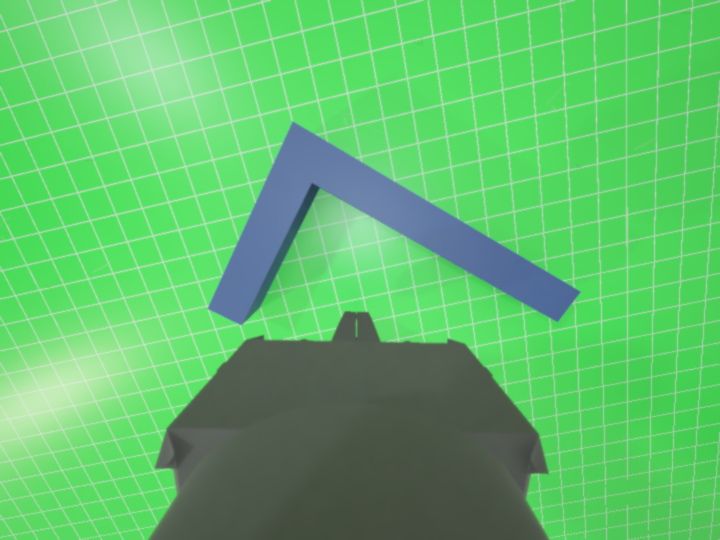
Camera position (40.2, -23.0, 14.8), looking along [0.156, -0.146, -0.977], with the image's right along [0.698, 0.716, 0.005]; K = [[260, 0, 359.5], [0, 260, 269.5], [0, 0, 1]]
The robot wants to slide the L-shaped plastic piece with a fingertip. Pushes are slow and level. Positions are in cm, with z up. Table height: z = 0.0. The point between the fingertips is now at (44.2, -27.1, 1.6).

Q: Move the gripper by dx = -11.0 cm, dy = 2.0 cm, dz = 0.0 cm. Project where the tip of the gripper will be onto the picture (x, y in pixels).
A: (220, 133)

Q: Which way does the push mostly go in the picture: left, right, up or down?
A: up

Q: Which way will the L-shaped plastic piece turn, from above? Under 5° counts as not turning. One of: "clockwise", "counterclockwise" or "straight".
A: clockwise

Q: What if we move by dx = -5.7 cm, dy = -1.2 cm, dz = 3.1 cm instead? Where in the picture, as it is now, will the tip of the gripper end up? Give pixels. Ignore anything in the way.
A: (234, 277)

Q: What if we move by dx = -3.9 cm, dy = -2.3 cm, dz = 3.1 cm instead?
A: (249, 324)

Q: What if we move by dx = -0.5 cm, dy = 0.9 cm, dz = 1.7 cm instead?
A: (361, 316)
